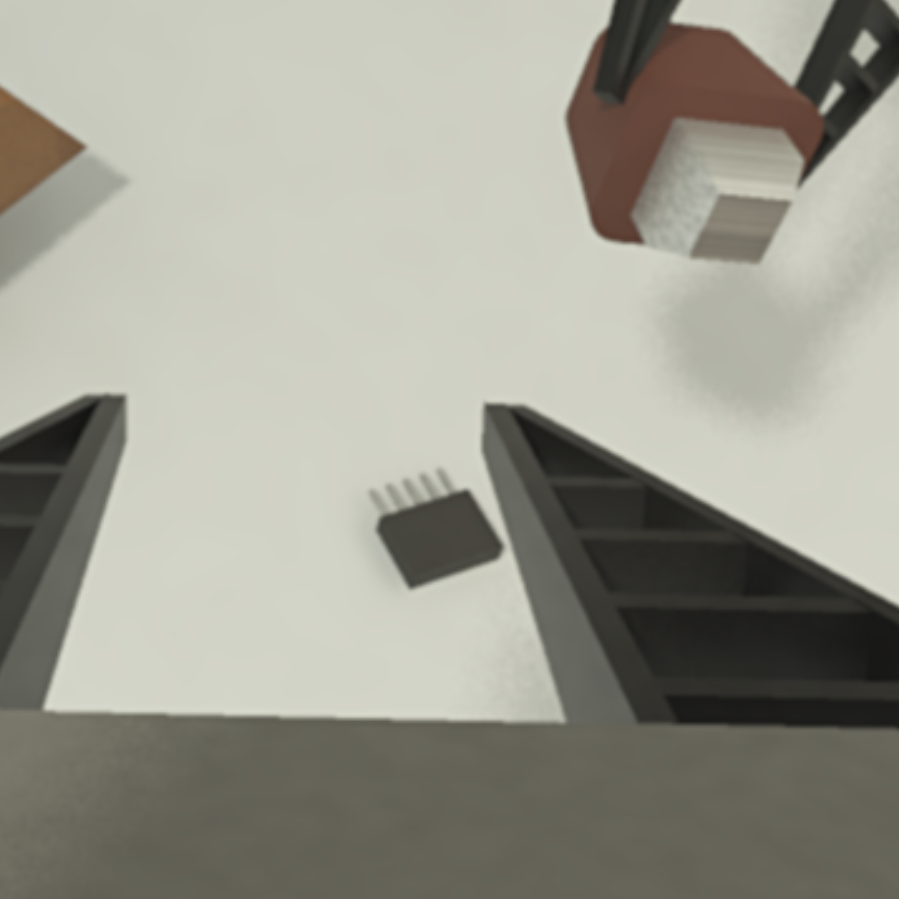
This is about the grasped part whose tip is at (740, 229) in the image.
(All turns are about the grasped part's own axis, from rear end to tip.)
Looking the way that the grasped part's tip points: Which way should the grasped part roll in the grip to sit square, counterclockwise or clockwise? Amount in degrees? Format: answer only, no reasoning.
Counterclockwise, 32°
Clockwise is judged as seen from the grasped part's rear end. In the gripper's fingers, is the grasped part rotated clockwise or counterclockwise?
Clockwise
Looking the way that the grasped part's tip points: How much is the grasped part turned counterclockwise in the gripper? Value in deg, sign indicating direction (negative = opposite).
-32
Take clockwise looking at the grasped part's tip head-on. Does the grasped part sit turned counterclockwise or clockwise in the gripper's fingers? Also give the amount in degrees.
Counterclockwise, 32°
